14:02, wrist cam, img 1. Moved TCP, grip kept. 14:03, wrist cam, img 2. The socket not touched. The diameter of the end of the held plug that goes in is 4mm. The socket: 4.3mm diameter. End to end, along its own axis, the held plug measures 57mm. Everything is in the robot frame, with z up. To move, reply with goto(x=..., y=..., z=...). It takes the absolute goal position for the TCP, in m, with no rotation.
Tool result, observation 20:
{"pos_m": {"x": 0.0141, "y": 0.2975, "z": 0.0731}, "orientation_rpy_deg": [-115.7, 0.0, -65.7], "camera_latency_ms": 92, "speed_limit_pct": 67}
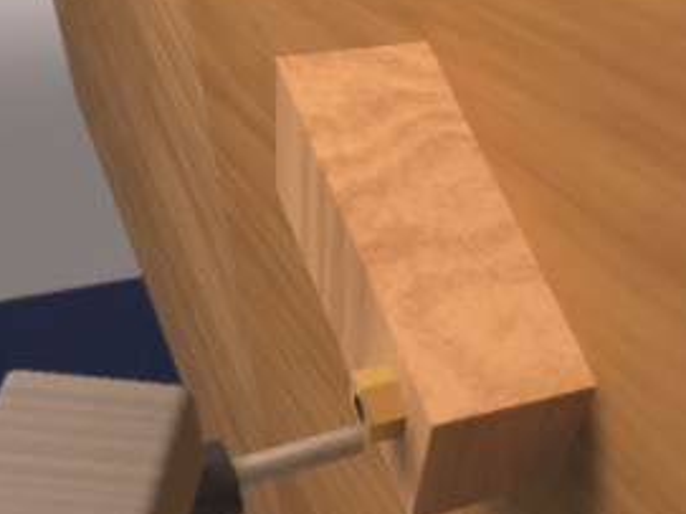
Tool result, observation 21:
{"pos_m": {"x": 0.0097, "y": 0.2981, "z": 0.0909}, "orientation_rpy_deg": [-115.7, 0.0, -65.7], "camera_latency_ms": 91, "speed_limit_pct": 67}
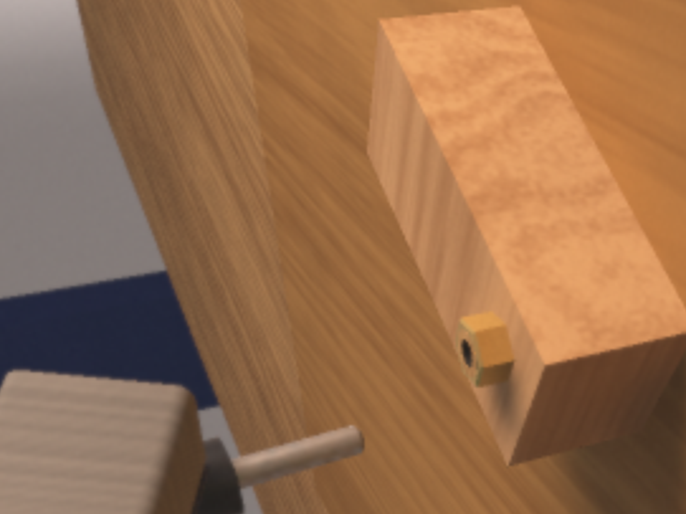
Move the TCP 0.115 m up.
goto(x=0.0097, y=0.2981, z=0.2059)
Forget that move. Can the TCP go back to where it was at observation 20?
goto(x=0.0141, y=0.2975, z=0.0731)
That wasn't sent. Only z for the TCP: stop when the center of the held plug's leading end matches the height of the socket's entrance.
goto(x=0.0097, y=0.2981, z=0.0707)
